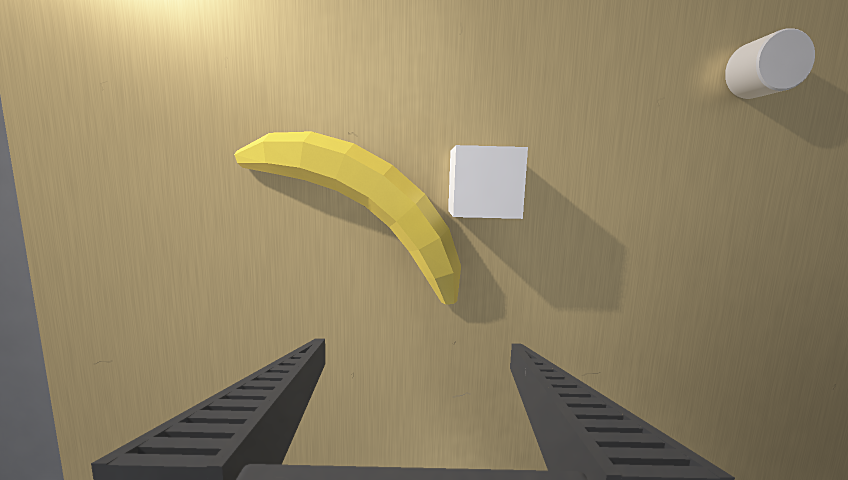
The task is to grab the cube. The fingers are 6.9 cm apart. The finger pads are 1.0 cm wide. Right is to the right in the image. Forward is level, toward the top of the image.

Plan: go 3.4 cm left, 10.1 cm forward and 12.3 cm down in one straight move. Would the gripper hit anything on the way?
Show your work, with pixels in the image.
Path of the gripper's tip: [418, 353] to [369, 122]
Height above the table: 12.5 cm to 0.2 cm
After 13.0 cm, a finger hits the banana at [318, 157].
Answer: Yes.
